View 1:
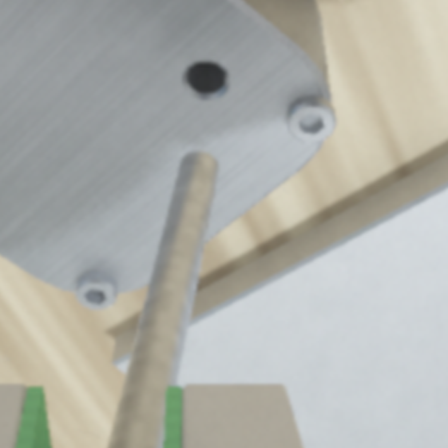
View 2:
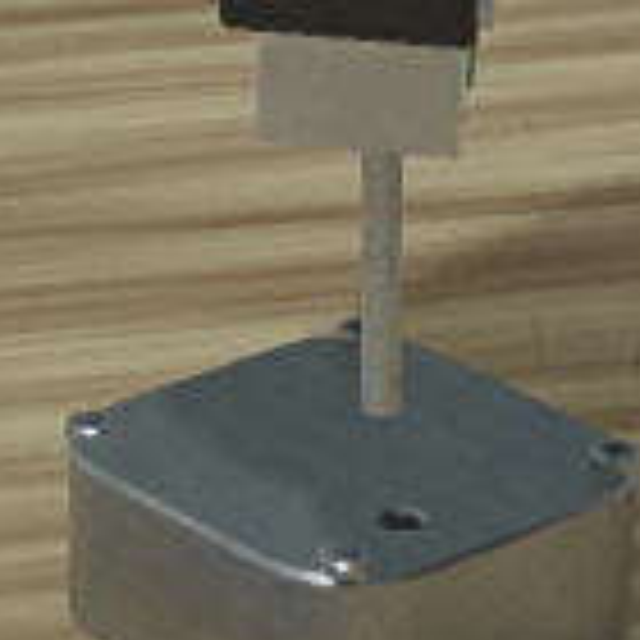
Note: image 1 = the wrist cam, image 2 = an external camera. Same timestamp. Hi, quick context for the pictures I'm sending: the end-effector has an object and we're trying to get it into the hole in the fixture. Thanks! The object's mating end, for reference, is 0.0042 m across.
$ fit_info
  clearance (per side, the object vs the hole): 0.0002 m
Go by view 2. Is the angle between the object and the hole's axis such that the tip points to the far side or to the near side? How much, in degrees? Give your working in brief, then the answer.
Tip at (381, 408)
20 mm back along its center line: (382, 222)
If it were straight, that would be at (386, 228)
The difference has a component of 7.4 px to the far side
At about 3.88 px/mm, that's 7.4 / 3.88 = 1.9 mm
Its back end leans asin(1.9 / 20) = 5° that way, so its tip points to the near side
=> 5° to the near side
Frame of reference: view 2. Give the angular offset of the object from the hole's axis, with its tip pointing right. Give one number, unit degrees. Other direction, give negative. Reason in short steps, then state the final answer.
Tip at (381, 408)
20 mm back along its center line: (382, 222)
If it were straight, that would be at (386, 228)
The difference has a component of 4.7 px left
At about 9.83 px/mm, that's 4.7 / 9.83 = 0.5 mm
Its back end leans asin(0.5 / 20) = 1° that way, so its tip points right
=> 1
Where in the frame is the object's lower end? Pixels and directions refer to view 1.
(199, 166)
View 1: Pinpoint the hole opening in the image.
(206, 80)
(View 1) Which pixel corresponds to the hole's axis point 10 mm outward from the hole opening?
(201, 134)
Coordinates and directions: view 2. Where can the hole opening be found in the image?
(400, 518)
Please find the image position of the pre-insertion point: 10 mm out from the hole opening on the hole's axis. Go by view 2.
(402, 432)
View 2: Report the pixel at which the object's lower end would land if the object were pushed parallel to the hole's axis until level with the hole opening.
(378, 517)
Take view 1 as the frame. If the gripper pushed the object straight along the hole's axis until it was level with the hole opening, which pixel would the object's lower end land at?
(206, 96)
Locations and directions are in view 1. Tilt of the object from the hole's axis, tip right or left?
right
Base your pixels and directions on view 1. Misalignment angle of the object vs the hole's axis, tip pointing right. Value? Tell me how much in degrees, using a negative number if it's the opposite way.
5
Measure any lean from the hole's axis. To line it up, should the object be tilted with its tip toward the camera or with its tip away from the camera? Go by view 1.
Tilt it 2° with its tip away from the camera.
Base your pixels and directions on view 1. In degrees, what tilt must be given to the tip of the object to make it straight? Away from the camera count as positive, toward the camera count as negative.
+2°
